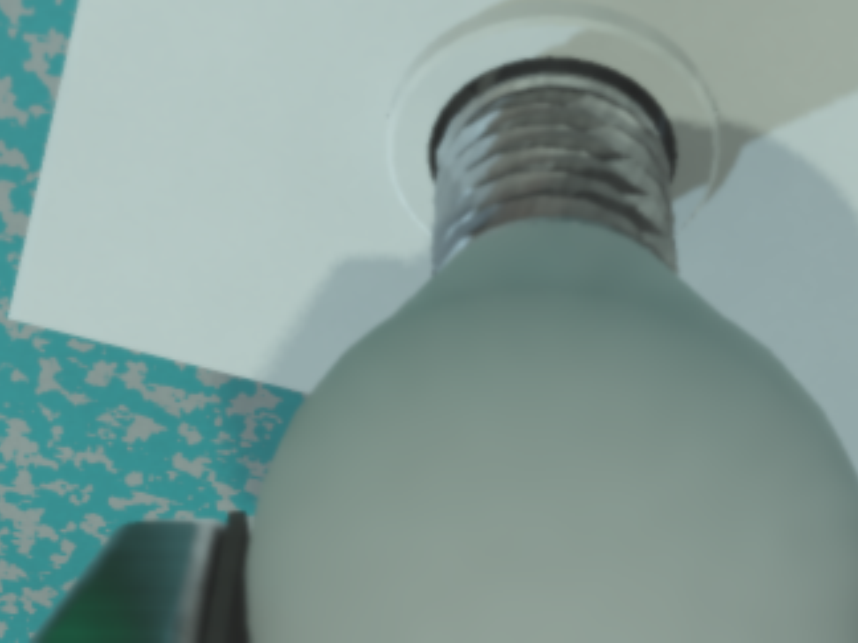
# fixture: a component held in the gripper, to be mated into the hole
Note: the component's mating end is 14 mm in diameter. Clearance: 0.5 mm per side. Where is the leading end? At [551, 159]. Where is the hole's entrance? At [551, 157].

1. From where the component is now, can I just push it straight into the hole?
Yes. It's lined up and straight, so slide it straight in.
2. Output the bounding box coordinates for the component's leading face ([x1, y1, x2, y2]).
[441, 69, 663, 243]
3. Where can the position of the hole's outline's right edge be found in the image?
[677, 156]
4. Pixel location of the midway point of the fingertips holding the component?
[559, 559]
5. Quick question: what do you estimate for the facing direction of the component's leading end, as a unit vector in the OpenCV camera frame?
[0.06, -0.55, 0.83]
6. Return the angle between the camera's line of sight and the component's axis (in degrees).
38°
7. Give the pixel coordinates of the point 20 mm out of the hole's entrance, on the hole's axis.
[556, 402]
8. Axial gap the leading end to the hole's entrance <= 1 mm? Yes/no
yes
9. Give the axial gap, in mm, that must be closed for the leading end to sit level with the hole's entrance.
0 mm
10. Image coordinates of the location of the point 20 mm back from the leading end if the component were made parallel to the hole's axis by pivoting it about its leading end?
[556, 404]
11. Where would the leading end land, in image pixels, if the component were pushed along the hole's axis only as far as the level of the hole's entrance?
[551, 157]
